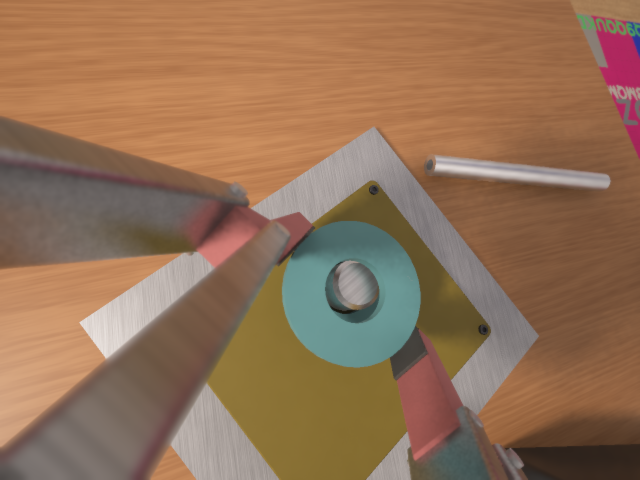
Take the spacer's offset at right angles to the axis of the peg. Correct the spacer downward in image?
No
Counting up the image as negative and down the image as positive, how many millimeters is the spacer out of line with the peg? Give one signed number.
+3 mm
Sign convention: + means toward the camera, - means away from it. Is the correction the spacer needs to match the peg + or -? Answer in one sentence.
The correction is -.
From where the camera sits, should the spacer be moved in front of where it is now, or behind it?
behind
